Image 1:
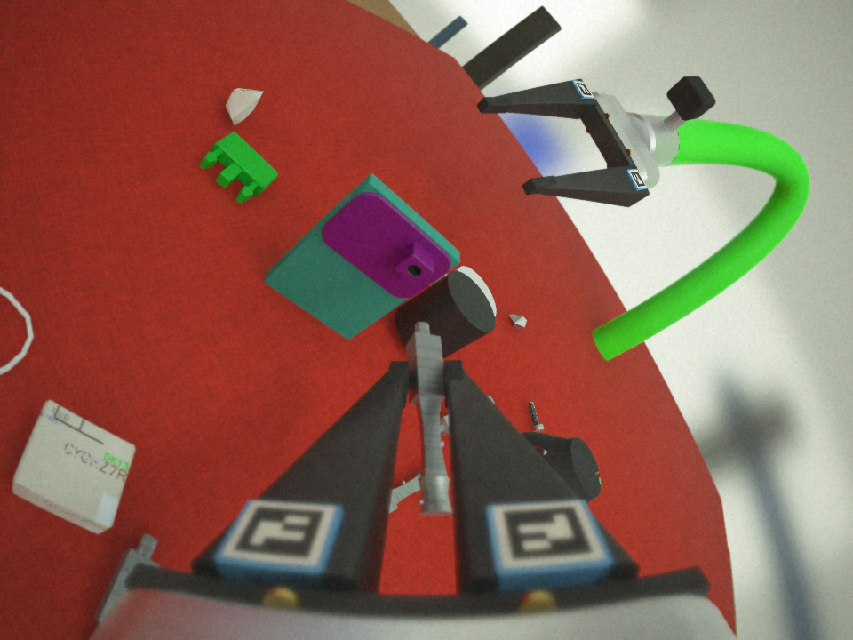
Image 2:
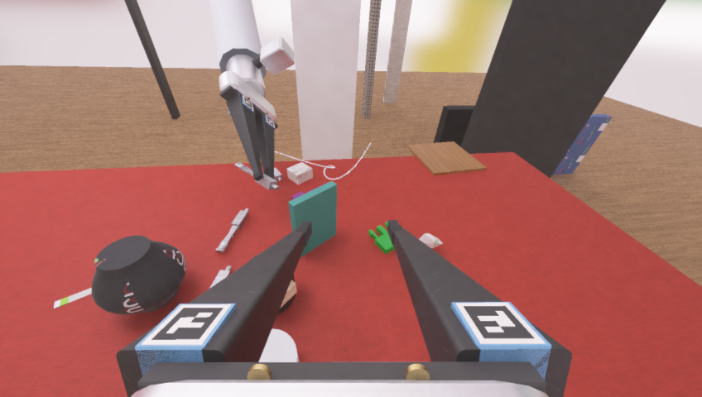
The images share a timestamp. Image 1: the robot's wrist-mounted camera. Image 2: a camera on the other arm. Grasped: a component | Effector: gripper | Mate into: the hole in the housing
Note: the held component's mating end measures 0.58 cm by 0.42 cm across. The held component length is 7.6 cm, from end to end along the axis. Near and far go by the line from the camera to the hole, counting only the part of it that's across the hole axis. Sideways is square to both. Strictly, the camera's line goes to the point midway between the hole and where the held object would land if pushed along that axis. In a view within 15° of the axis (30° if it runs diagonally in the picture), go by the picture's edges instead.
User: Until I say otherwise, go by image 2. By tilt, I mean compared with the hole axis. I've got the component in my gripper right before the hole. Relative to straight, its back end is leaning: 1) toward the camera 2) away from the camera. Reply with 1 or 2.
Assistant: 1

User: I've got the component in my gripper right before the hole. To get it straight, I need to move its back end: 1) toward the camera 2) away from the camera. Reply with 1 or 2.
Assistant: 2

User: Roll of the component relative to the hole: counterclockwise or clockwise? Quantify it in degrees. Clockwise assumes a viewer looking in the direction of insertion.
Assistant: counterclockwise, 24 degrees

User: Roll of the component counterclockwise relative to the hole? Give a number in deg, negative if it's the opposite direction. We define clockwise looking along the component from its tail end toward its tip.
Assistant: 24

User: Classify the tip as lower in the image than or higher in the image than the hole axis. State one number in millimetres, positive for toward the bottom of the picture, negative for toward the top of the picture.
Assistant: 5.1

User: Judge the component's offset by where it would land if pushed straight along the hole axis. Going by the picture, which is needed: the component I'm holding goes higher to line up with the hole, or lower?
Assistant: higher

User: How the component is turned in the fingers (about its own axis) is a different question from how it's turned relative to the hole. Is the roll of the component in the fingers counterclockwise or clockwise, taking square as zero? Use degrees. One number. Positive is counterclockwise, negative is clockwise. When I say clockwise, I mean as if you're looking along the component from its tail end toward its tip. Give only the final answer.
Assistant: -24

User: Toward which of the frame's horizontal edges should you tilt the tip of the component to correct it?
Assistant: Toward the bottom edge

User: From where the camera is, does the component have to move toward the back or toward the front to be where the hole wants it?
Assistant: back

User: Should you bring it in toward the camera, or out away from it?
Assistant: Out away from it
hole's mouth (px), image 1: [414, 270]
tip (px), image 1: [421, 325]
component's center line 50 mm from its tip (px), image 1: [430, 440]
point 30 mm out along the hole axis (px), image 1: [410, 319]
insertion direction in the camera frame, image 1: [0.03, -0.71, 0.70]
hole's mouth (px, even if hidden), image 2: [296, 197]
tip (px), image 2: [277, 188]
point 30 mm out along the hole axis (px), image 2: [281, 185]
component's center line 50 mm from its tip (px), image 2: [251, 172]
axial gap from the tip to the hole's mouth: 28.6 mm
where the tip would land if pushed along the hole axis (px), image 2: [292, 200]
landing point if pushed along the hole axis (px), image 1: [424, 278]
